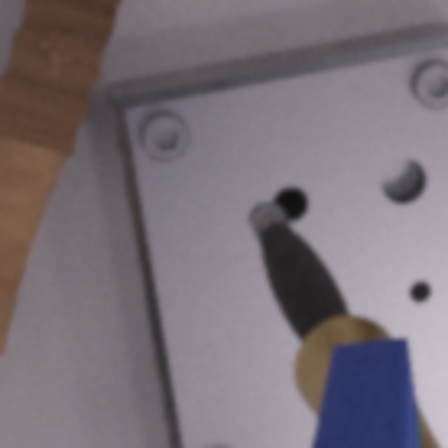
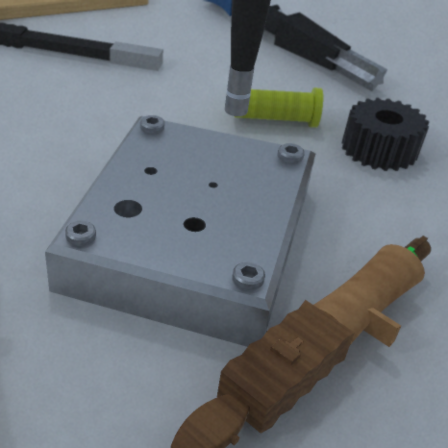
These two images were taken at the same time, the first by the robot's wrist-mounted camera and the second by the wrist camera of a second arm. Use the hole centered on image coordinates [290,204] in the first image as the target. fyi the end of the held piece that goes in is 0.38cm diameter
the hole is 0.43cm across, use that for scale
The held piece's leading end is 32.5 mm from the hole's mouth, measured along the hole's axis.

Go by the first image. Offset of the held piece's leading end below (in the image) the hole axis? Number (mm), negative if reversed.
-7
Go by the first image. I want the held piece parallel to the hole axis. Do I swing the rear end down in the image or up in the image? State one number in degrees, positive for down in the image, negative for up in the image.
-3
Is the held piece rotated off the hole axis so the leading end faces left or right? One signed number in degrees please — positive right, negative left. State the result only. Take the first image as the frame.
0
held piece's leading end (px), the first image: [265, 217]
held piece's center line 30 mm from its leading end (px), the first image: [316, 311]
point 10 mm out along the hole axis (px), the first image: [304, 223]
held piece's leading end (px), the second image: [235, 111]
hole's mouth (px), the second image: [194, 224]
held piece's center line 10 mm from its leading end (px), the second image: [244, 52]
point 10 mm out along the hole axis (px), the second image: [198, 185]
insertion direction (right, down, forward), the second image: [-0.02, 0.73, 0.68]
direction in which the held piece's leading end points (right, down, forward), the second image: [-0.04, 0.76, 0.65]
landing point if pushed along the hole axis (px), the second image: [216, 256]
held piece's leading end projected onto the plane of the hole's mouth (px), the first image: [226, 155]
